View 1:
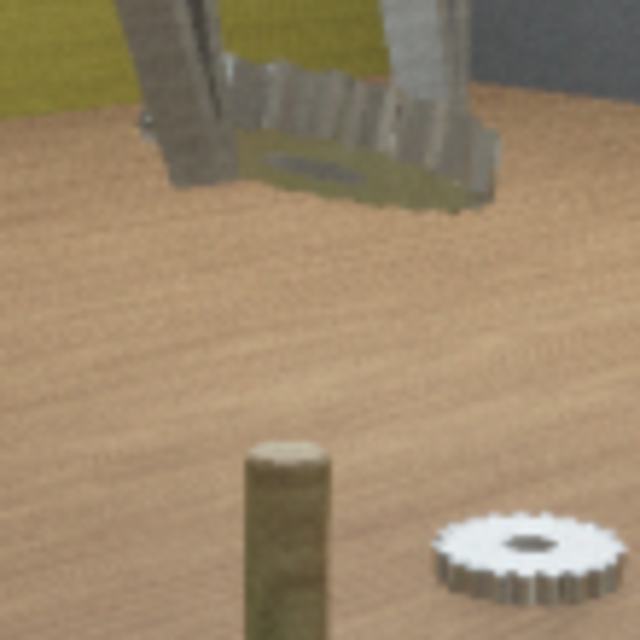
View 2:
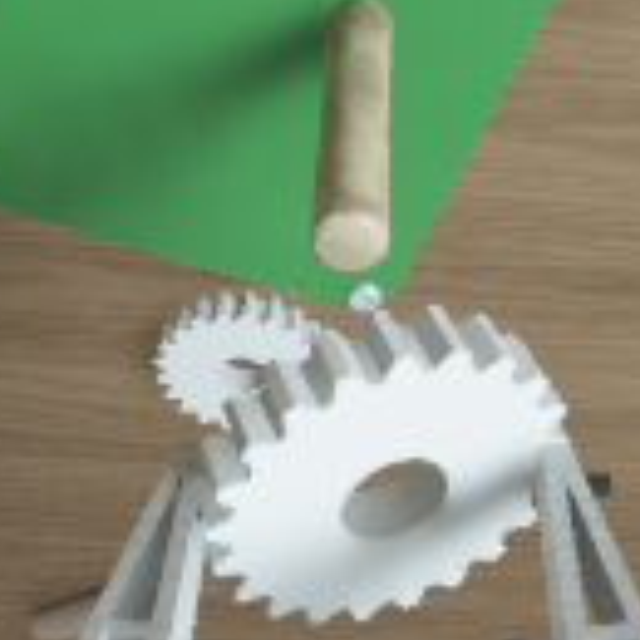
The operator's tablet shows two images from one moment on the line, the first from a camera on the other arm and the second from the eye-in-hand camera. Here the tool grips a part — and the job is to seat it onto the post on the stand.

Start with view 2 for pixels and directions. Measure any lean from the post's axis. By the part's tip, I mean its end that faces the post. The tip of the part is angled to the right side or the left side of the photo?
It is angled to the left side.

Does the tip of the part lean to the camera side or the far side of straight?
It leans to the far side, by 5°.

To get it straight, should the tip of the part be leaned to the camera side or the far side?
Lean it 5° to the camera side.

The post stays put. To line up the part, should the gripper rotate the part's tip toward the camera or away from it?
Rotate the tip 5° toward the camera.

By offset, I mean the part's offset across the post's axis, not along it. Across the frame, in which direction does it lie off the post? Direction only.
right

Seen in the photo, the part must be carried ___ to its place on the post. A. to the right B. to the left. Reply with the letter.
B
